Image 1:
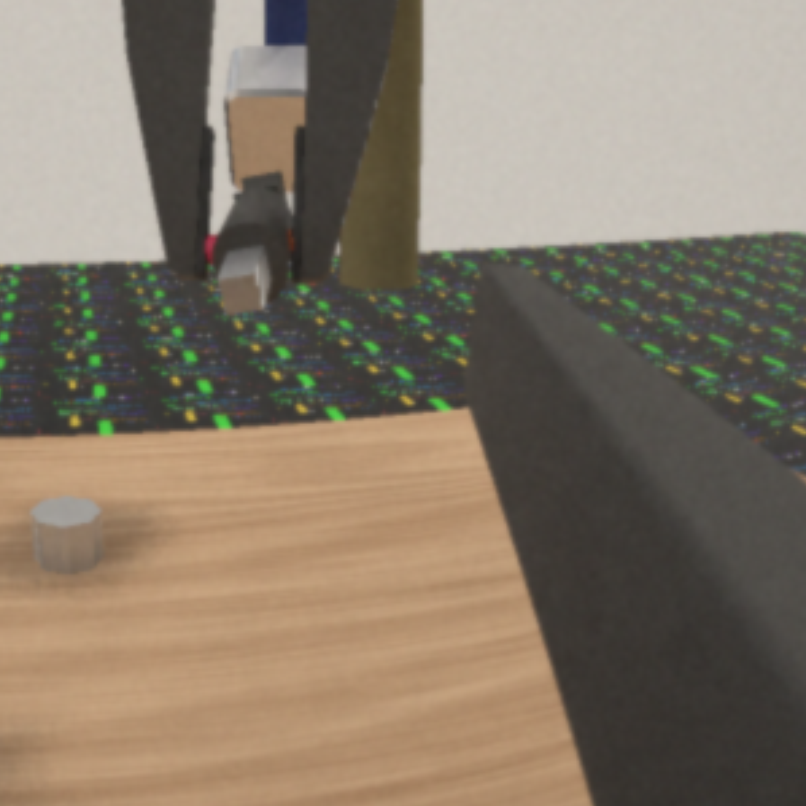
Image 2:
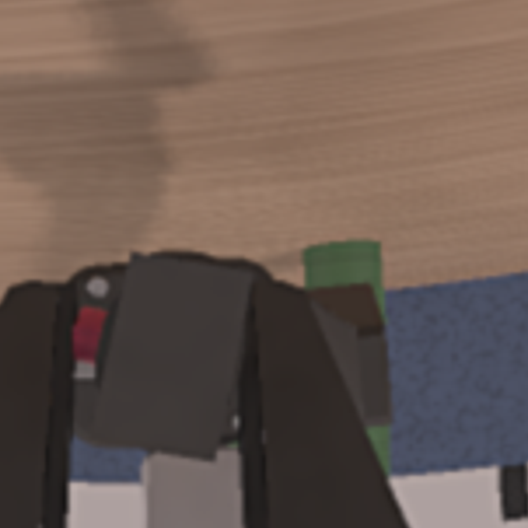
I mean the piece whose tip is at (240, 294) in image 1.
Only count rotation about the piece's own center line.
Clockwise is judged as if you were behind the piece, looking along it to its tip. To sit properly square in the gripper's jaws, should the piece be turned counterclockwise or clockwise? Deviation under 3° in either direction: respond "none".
Counterclockwise
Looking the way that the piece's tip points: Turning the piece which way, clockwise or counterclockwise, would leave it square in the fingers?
Counterclockwise
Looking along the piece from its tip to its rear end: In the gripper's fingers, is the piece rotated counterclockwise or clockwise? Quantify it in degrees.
Counterclockwise, 11°
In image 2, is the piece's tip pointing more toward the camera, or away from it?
Away
